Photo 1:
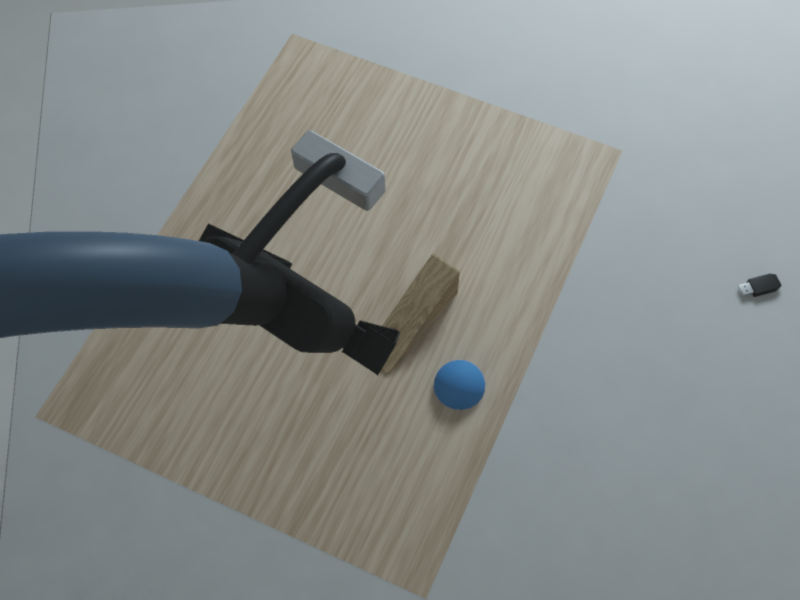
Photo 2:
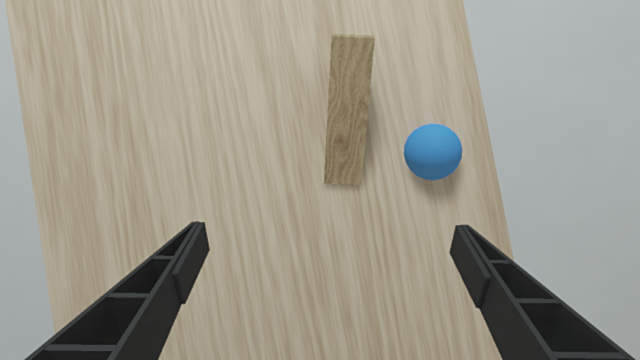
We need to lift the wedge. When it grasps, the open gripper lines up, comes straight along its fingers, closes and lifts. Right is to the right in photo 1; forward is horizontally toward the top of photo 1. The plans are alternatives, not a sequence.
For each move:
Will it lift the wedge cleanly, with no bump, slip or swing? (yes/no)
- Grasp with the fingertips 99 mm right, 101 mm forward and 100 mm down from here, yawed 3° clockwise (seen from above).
no
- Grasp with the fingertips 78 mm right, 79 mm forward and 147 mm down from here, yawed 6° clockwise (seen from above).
yes
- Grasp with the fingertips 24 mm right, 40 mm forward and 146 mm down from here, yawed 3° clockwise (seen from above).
no
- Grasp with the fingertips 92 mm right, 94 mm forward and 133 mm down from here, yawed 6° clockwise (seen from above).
yes
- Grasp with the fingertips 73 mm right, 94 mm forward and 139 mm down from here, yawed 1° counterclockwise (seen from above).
yes
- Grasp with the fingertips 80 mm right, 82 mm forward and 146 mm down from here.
yes
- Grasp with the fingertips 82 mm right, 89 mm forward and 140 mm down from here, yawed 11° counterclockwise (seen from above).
yes
